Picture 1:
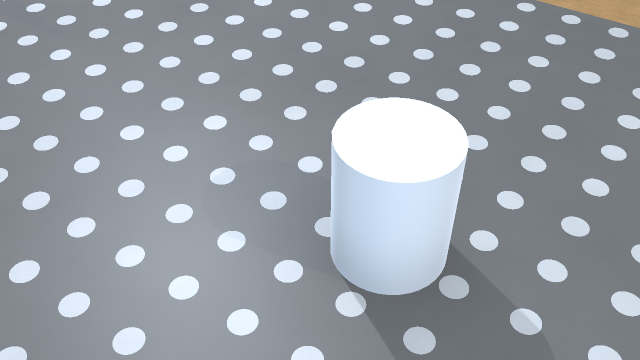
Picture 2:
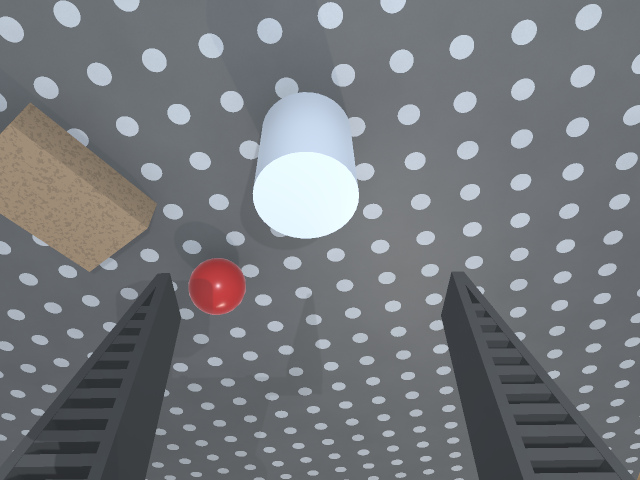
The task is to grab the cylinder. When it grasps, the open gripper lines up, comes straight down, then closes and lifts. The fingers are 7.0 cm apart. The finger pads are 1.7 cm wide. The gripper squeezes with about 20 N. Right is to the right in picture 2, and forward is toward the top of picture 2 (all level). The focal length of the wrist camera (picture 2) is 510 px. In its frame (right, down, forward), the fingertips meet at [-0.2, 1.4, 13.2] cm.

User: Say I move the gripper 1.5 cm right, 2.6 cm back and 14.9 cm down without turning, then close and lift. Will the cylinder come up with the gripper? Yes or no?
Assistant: No

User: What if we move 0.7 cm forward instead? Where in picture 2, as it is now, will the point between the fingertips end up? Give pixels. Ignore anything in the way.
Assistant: [311, 276]
